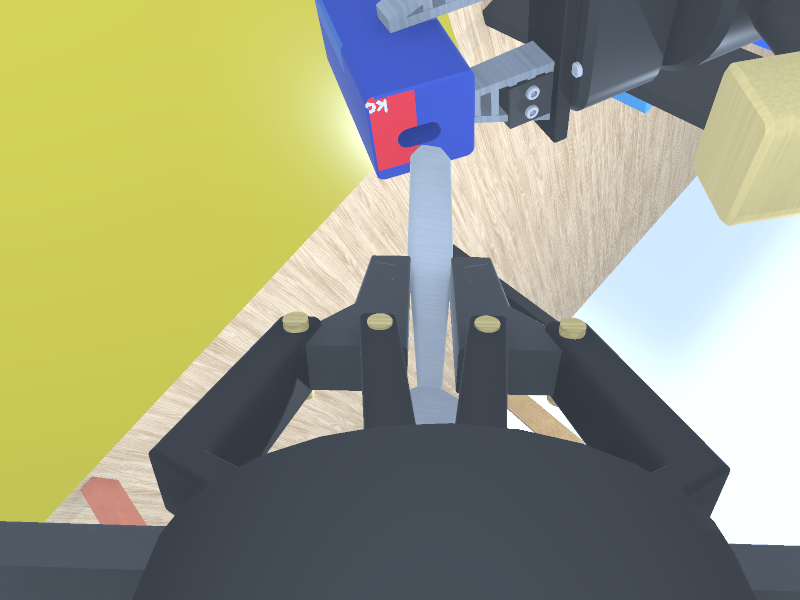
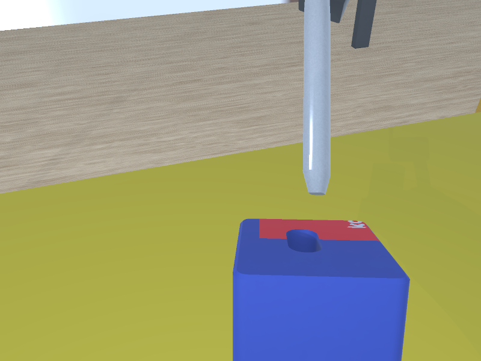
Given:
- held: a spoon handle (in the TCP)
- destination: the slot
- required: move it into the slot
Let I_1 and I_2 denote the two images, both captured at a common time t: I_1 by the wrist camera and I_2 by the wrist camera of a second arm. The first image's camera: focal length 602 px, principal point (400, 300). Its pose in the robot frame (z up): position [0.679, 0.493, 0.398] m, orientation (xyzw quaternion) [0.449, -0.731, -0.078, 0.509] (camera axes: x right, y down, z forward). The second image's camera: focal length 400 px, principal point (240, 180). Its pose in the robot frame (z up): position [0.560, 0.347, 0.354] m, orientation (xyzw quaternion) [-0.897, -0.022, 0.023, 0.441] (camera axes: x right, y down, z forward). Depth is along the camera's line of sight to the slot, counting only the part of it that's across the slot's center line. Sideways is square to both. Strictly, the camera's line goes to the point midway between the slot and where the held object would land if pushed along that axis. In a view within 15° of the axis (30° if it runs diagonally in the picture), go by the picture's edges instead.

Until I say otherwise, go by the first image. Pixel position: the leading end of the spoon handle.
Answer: (430, 149)
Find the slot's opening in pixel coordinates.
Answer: (419, 135)
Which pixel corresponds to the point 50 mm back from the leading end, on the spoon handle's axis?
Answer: (430, 301)
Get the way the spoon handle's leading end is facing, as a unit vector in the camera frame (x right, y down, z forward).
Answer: [0.03, -0.82, 0.58]
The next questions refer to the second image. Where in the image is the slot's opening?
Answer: (303, 239)
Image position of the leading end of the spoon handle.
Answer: (317, 193)
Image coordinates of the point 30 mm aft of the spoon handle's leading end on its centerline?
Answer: (317, 46)
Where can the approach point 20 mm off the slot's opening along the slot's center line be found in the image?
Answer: (307, 140)
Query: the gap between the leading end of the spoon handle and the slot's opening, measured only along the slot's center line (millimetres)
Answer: 9.6 mm
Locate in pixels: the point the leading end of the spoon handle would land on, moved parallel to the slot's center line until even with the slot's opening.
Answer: (314, 240)
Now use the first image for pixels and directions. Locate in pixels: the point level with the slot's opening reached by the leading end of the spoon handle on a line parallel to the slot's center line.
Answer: (419, 128)
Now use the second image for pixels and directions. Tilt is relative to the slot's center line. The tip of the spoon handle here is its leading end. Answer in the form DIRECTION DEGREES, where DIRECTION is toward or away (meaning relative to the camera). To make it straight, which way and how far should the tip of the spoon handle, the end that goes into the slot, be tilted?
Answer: away 19
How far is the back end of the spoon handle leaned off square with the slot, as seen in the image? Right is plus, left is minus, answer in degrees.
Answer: -2°
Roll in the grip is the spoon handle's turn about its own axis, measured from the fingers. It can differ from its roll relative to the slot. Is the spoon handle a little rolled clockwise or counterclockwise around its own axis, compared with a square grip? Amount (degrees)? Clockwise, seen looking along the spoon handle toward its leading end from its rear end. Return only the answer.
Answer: clockwise, 11°
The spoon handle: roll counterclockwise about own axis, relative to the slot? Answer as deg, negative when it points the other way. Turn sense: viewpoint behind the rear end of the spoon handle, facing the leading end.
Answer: -16
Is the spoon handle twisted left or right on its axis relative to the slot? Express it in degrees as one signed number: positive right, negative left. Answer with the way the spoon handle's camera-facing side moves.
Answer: -16
